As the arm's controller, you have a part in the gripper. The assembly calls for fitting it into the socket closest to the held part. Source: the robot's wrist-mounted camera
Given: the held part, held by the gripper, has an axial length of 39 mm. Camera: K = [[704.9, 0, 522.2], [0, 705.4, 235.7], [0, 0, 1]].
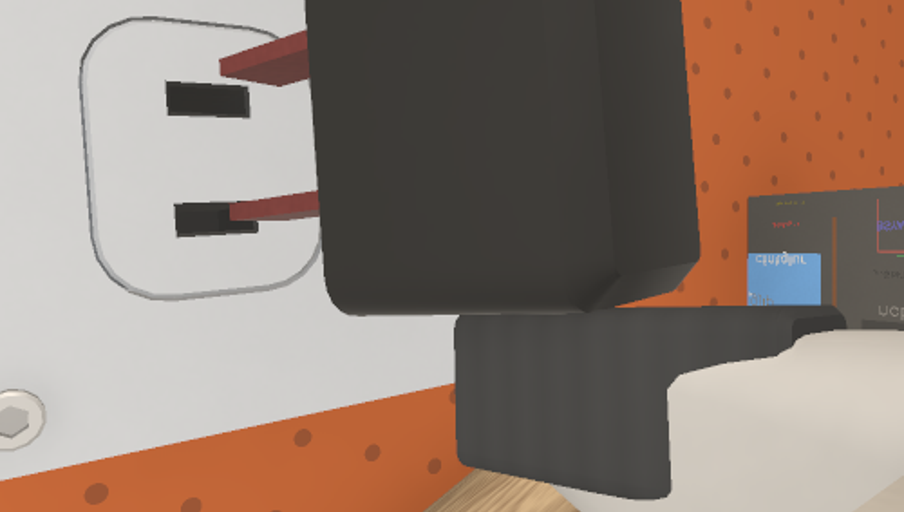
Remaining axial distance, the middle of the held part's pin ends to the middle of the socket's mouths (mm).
Can't tell exactly from nearly end-on: roughly 12 to 23 mm. A side view would help.
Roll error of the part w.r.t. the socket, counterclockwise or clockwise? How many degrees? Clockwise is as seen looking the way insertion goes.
Clockwise, 1.1°
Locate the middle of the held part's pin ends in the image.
x=252, y=143
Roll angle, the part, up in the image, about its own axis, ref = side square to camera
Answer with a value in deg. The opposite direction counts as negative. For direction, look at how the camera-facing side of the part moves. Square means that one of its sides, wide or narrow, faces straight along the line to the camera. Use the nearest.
15.2
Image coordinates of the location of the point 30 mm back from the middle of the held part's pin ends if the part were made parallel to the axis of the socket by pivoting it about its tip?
x=400, y=80
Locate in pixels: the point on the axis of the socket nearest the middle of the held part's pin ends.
x=250, y=143
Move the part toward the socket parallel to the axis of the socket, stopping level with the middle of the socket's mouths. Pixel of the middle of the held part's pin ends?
x=216, y=159
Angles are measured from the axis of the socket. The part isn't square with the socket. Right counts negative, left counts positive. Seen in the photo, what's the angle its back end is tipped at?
-21.1°
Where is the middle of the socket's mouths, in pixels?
x=213, y=159
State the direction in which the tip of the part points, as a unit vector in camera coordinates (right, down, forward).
[-0.84, 0.07, 0.54]
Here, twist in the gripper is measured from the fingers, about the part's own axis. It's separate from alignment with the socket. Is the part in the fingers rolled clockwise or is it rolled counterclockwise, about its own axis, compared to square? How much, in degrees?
Counterclockwise, 4.9°
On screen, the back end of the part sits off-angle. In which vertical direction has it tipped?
Up
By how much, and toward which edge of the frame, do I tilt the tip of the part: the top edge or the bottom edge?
3.5° toward the top edge
